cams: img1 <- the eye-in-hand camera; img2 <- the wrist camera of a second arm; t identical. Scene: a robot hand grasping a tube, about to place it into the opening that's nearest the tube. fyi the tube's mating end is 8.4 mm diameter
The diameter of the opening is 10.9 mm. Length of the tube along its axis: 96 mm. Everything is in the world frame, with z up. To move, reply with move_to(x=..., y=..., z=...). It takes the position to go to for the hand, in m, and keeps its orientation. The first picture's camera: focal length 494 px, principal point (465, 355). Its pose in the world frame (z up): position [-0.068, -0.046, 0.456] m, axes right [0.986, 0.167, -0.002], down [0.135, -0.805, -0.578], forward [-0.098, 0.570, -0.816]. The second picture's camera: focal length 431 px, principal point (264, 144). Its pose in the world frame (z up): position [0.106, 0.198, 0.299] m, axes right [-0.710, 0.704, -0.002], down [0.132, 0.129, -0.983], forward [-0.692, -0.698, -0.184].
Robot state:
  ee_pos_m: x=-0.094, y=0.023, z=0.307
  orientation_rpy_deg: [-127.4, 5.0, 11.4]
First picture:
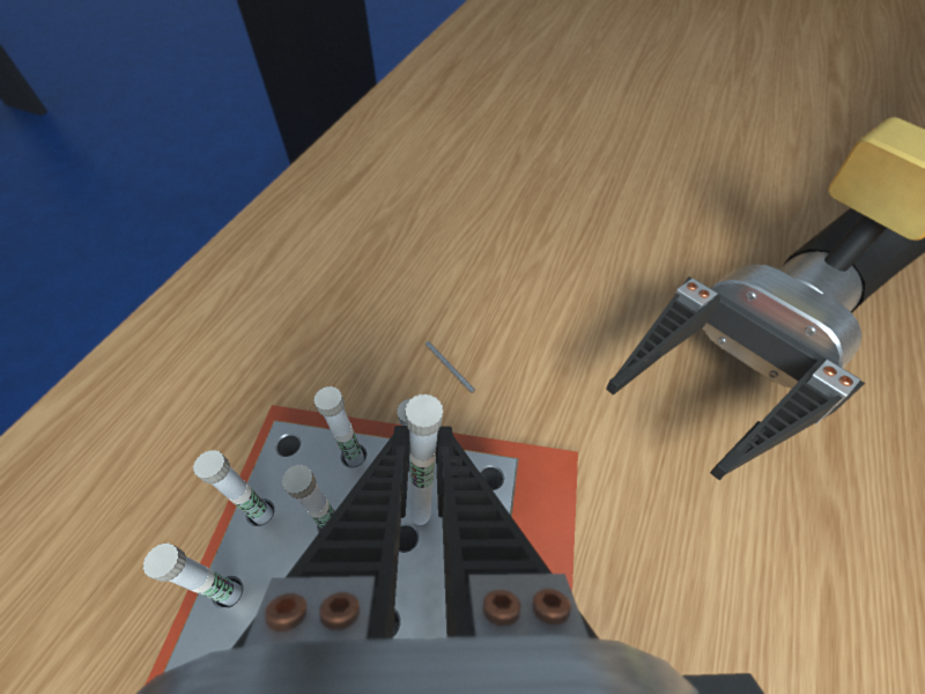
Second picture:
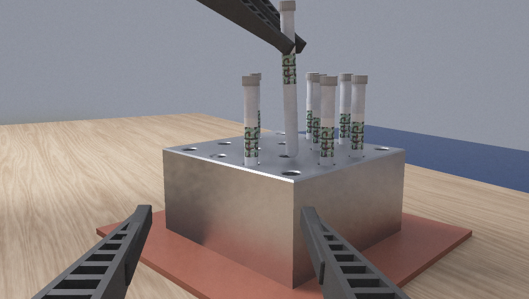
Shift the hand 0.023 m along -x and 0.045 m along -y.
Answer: move_to(x=-0.117, y=-0.022, z=0.307)
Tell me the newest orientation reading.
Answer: [-127.4, 5.0, 11.4]
